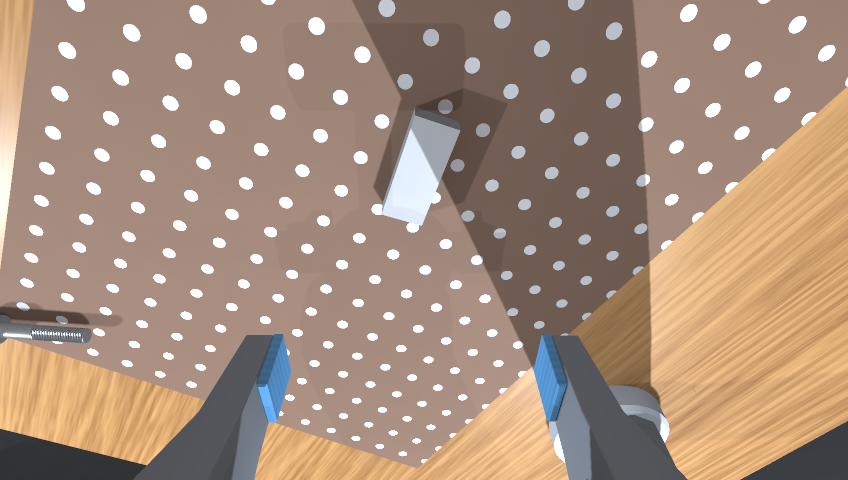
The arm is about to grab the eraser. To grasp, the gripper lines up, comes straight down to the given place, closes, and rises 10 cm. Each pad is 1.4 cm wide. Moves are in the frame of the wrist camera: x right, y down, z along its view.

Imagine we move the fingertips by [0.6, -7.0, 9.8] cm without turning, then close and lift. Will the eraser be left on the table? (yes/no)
yes

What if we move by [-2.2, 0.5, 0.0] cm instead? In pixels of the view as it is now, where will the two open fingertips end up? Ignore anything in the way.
[202, 369] and [452, 369]
